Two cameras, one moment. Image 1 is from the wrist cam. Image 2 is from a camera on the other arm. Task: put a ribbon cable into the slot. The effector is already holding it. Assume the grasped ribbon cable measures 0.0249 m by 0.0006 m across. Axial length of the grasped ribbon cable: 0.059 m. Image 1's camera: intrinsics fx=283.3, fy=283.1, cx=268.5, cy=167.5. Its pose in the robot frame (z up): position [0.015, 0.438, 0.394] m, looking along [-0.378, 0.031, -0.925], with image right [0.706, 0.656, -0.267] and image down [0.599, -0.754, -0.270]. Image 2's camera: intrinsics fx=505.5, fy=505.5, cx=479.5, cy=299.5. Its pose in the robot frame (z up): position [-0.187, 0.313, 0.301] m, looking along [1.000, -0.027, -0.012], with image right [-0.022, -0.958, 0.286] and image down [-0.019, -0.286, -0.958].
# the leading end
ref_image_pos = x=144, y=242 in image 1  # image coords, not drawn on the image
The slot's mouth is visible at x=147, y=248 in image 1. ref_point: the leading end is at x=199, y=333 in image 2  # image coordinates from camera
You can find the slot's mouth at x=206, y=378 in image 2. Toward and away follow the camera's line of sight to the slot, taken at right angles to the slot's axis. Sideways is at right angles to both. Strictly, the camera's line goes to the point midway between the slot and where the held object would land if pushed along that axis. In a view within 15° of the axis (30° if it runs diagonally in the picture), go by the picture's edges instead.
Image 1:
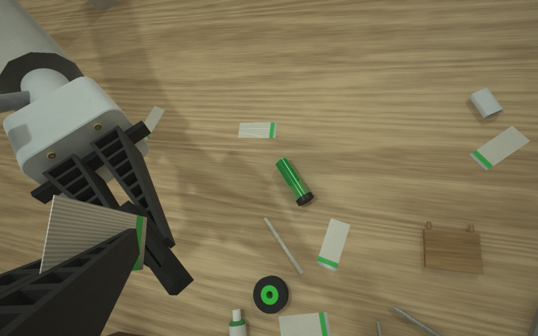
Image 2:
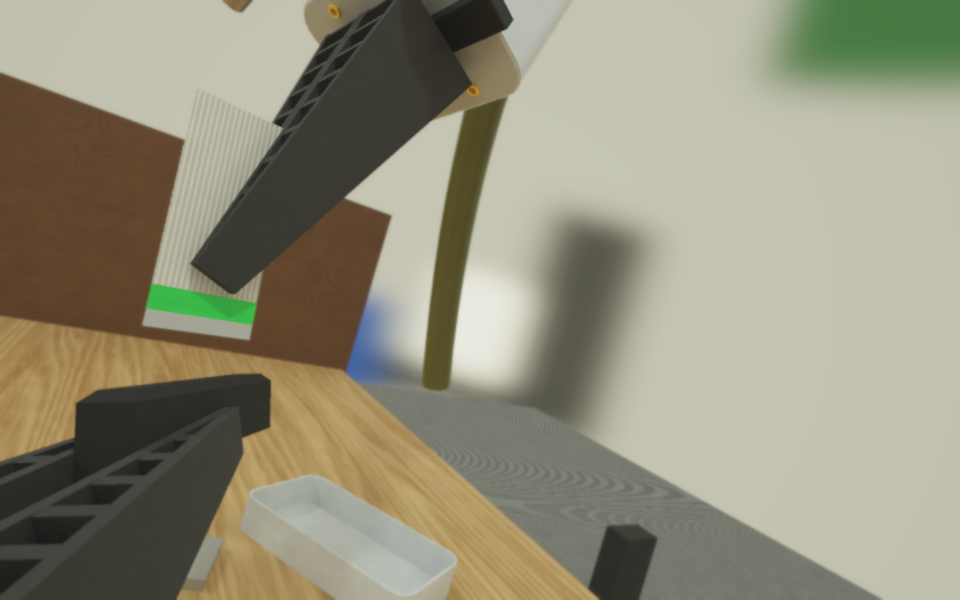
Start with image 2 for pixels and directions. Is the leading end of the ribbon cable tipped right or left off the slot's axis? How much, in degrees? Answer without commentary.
10° left
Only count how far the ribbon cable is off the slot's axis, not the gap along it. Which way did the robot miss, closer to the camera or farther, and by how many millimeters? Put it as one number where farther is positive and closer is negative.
+2.2 mm
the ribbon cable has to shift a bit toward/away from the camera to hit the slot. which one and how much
toward, 2.2 mm
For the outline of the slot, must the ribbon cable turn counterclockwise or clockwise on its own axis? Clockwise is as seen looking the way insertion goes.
counterclockwise
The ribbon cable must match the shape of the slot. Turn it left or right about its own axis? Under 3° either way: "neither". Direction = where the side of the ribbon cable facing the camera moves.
right
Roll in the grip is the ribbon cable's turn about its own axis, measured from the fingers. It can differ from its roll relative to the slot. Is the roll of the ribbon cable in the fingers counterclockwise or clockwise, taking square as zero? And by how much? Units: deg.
0°
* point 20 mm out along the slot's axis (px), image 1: x=131, y=241
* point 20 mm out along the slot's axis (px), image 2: x=208, y=297
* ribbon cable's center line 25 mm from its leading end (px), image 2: x=220, y=236
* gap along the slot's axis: 11.3 mm
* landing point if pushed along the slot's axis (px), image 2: x=198, y=378
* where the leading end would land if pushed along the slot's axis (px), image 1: x=152, y=246
